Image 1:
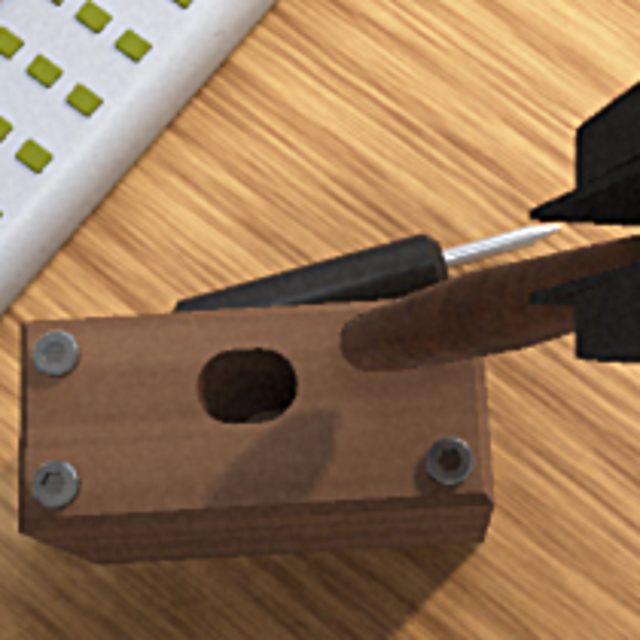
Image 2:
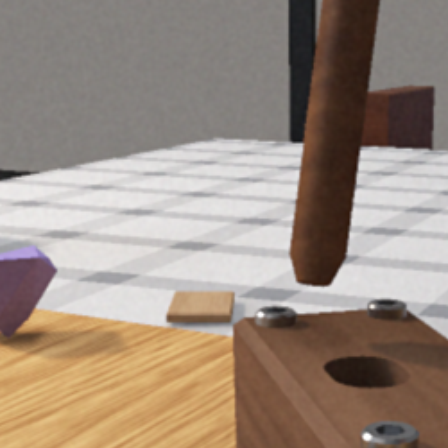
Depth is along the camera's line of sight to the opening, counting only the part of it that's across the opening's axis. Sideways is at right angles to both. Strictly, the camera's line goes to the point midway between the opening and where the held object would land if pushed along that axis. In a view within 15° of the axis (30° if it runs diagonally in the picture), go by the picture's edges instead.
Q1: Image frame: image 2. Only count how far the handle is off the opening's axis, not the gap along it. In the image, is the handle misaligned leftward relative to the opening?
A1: Yes
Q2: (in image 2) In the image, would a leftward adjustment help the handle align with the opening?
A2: No
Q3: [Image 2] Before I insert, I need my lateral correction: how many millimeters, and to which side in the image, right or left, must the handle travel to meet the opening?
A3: 7.1 mm, right
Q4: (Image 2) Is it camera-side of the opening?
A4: No.
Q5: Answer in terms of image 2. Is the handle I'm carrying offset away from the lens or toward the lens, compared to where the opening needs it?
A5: It's offset away from the lens.
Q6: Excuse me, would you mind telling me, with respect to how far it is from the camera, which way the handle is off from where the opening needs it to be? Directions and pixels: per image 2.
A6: Too far from the camera
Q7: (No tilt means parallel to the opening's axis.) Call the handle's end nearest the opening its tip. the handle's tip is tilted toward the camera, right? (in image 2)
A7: yes
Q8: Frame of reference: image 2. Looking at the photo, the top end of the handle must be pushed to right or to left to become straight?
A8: left
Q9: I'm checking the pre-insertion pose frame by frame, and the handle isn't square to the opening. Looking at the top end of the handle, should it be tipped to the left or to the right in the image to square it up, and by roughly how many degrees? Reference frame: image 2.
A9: To the left, about 7°
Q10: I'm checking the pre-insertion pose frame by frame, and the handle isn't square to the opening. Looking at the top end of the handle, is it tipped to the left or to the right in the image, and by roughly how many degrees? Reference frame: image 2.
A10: To the right, about 7°
